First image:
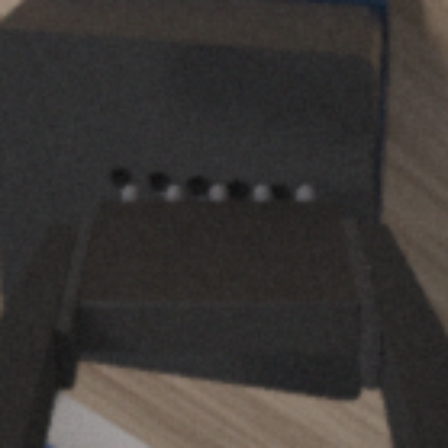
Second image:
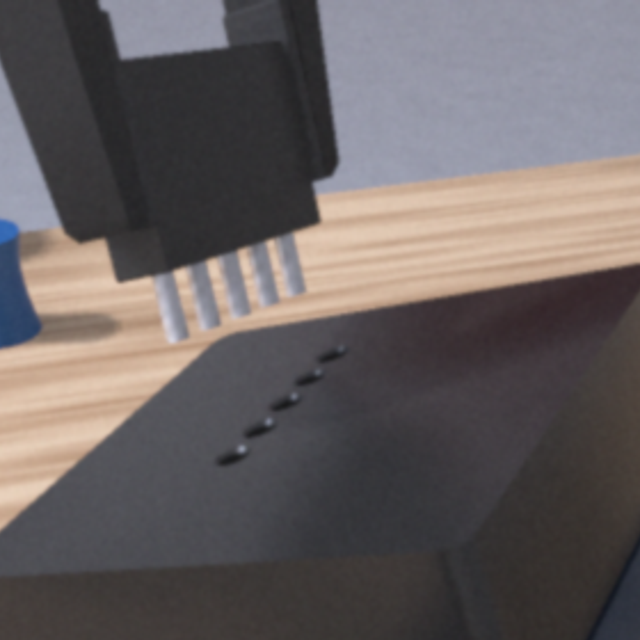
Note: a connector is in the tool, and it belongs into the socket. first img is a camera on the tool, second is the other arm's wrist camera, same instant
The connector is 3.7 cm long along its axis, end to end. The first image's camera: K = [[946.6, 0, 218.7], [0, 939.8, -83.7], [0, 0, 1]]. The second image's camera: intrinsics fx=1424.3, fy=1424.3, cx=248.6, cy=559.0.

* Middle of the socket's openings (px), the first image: x=198, y=187
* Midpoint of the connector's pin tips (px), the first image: x=219, y=192
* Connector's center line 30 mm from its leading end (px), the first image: x=219, y=299
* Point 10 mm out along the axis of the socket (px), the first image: x=186, y=216
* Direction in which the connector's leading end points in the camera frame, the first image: [0.00, -0.26, 0.97]
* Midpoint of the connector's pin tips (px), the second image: x=241, y=315
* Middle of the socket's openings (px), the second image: x=285, y=402
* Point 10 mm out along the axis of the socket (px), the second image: x=262, y=339
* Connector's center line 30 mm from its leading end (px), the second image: x=191, y=107
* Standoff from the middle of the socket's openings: 12 mm
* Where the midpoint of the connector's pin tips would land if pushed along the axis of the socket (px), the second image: x=268, y=387
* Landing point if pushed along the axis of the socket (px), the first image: x=231, y=161
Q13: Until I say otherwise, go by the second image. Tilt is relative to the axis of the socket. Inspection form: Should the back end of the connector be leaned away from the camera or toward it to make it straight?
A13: The back end should be leaned 10° toward the camera.
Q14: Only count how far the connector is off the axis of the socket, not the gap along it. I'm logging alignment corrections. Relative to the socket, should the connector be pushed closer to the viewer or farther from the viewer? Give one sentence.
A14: It should be pushed closer to the viewer.
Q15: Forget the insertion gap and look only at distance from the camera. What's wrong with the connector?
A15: Too far from the camera.
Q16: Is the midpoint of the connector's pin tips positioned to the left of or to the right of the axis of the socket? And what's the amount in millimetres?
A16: Left, 2 mm
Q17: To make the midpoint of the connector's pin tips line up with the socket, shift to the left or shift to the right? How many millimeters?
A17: Right, 2 mm
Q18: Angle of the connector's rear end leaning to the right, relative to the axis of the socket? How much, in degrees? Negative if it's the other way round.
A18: 7
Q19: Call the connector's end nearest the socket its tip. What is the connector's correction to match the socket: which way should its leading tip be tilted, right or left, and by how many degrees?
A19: Right, 7 degrees
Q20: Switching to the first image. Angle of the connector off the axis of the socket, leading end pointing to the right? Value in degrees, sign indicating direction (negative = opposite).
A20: -11
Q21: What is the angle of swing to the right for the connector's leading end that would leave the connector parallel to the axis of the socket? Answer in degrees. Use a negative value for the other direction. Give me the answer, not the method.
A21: 11
